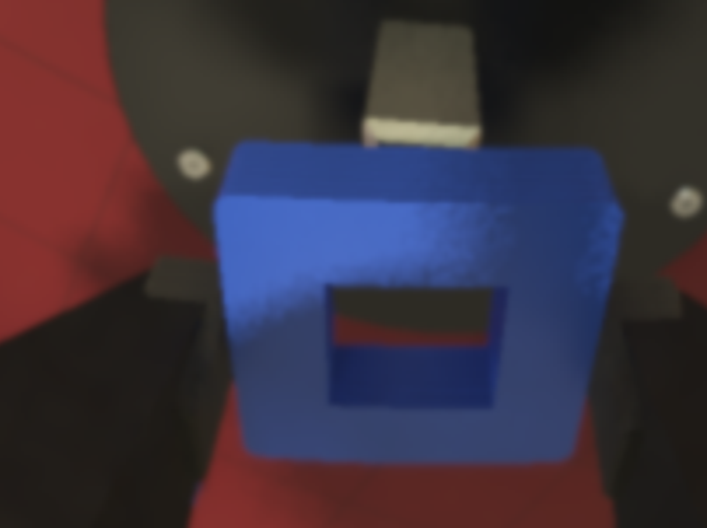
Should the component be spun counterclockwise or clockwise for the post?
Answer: Clockwise
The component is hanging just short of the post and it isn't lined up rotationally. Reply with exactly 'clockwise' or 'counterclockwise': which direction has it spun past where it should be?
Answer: counterclockwise
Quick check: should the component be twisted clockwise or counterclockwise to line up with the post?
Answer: clockwise
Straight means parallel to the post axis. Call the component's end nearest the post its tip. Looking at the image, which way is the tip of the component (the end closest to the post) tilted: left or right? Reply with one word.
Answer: left
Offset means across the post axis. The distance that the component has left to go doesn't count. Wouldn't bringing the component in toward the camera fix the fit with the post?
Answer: Yes
